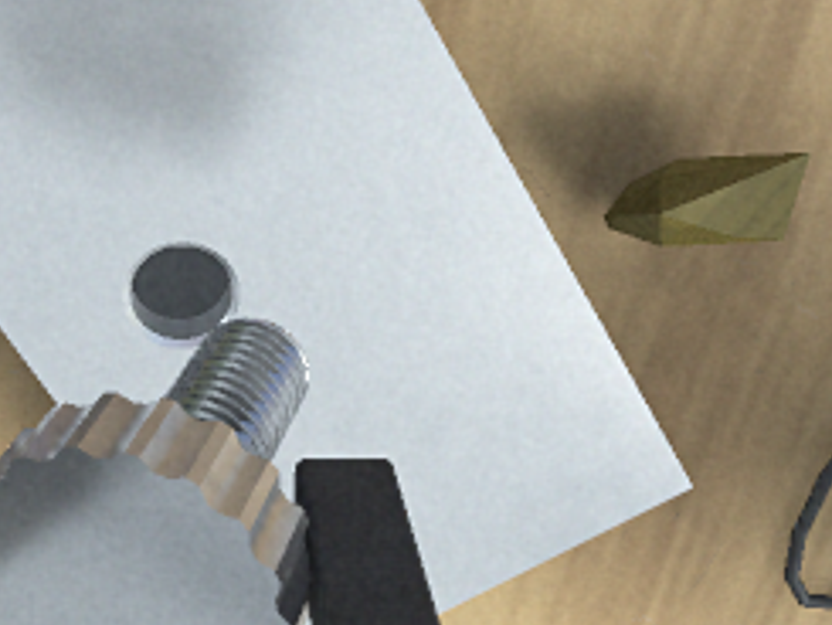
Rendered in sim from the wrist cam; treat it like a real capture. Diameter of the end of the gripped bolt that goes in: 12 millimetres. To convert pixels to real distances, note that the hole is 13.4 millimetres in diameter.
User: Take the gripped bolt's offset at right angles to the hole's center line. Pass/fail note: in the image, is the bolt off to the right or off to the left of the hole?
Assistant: Off to the right
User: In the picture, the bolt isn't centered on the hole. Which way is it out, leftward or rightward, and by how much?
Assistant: Rightward, 7.4 mm
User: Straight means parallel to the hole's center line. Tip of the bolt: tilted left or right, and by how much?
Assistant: Right by 20°
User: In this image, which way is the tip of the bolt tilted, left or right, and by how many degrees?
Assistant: Right, 20 degrees
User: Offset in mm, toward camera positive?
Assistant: 9.9 mm
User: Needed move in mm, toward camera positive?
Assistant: -9.9 mm
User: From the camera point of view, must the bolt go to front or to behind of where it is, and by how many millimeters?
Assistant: To behind, 9.9 mm
